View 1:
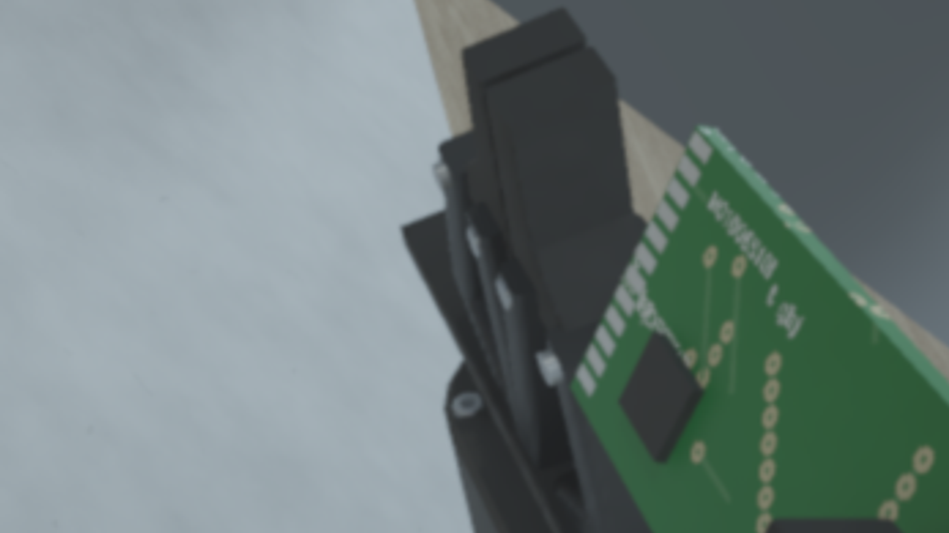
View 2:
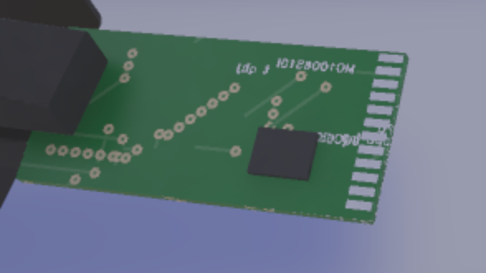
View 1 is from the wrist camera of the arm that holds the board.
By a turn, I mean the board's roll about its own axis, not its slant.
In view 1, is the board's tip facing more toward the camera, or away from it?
away

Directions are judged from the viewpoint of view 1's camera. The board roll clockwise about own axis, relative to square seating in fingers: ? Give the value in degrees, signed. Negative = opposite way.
10

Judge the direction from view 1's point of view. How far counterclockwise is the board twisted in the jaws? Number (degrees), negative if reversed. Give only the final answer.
-10
